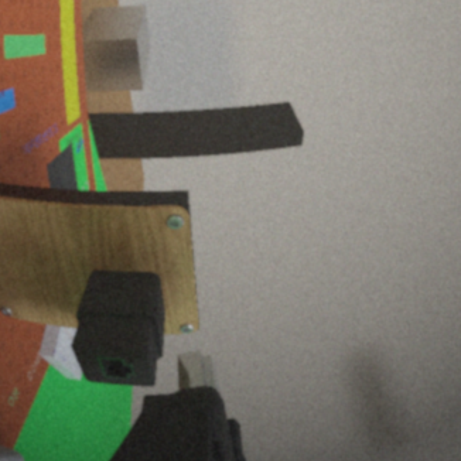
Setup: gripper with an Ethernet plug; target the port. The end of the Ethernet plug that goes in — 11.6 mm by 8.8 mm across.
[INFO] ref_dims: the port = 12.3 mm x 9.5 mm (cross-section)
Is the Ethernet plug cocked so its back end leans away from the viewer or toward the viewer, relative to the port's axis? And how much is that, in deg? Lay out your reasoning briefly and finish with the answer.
If it were straight, the Ethernet plug would be seen about 55° from end-on
It's seen about 50° from end-on
Its back end leans 55 - 50 = 5° toward the viewer, so its leading end points away from the viewer
Answer: Toward, 5°
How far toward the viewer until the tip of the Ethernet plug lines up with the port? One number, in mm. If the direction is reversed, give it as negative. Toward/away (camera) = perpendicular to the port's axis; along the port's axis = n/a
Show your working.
Leading end at [194, 362], port at [114, 368]
Gap along the axis ≈ 8.8 mm
Pushed straight in, it lands at [193, 341]
Its miss has a component of 34.0 px toward the viewer
Scale that way ≈ 1.53 px/mm
Offset = 34.0 / 1.53 = 22.2 mm
Answer: -22.2
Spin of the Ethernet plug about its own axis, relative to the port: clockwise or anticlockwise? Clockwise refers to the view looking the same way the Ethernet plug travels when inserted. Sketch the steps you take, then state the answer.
Across its leading end, its midline runs from [179, 365] to [209, 359]
Matched to the port, that would run from [179, 363] to [209, 361]
So it's rolled about 13° anticlockwise
Answer: Anticlockwise
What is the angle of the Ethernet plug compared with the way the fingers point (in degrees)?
9°
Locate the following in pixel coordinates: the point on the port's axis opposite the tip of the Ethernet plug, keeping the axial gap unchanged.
[110, 386]
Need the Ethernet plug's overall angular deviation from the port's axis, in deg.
6°
